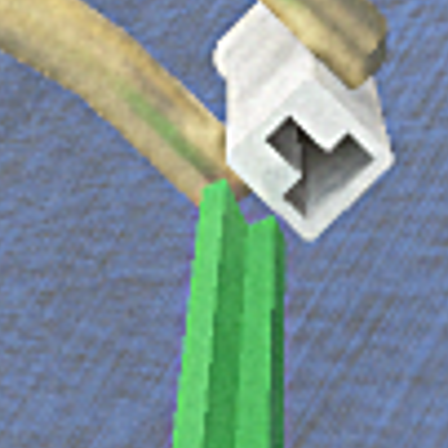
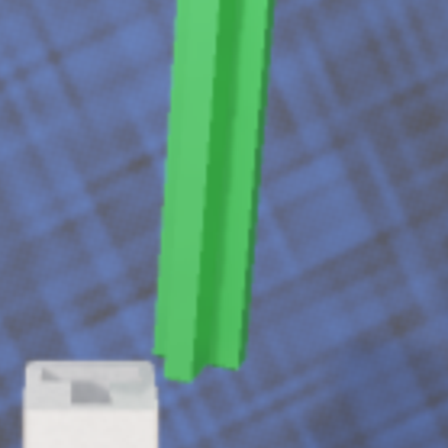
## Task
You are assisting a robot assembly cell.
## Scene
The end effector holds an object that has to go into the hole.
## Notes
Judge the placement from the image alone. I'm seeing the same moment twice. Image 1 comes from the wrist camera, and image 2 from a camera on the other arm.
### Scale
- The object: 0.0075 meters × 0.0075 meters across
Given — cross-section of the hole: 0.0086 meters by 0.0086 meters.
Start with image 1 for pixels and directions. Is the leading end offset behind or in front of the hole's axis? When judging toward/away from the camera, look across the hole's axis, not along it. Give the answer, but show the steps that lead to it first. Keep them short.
Image 1: leading end at (231,218), hole at (309,159)
Image 2: leading end at (190,368), hole at (90,385)
Let g be the gap along the axis, d the offset away from image 1's camera, and s the offset to the right in image 1
s ≈ -7.3 mm
In image 1 it looks 4.5 mm out along the axis: 0.26 g + 0.96 d + 0.06 s = 4.5
In image 2 it looks 1.4 mm out along the axis: 0.93 g + 0.28 d + 0.25 s = 1.4
Solving: g = 2.1 mm, d = 4.6 mm
Answer: Behind

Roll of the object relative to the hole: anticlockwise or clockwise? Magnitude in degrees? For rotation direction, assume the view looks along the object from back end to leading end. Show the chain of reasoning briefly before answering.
Across its leading end, its midline runs from (193,234) to (269,202)
Matched to the hole, that would run from (201,245) to (260,190)
So it's rolled about 21° clockwise
Answer: 21 degrees clockwise

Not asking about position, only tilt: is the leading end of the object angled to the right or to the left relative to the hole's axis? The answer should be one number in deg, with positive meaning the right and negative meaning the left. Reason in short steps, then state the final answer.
Leading end at (231,218)
30 mm back along its center line: (220,350)
If it were straight, that would be at (229,327)
The difference has a component of 9.3 px to the left
At about 12.78 px/mm, that's 9.3 / 12.78 = 0.7 mm
Its back end leans asin(0.7 / 30) = 1° that way, so its leading end points to the right
Answer: 1

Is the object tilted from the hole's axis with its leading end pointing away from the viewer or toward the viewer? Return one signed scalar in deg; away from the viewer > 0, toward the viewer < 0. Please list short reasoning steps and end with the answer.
Leading end at (231,218)
30 mm back along its center line: (220,350)
If it were straight, that would be at (229,327)
The difference has a component of 22.1 px away from the viewer
At about 12.25 px/mm, that's 22.1 / 12.25 = 1.8 mm
Its back end leans asin(1.8 / 30) = 3° that way, so its leading end points toward the viewer
Answer: -3
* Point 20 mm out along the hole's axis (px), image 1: (316,222)
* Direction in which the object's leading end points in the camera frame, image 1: [0.05, -0.29, 0.96]
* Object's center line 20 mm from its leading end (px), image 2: (207,138)
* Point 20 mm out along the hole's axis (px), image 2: (89,160)
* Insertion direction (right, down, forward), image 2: [0.01, 0.97, 0.25]
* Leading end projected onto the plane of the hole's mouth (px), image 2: (190,392)
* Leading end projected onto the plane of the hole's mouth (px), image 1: (231,211)

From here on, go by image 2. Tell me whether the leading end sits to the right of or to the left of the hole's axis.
Right

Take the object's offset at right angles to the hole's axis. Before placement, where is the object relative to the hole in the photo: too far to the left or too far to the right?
It's too far to the right.
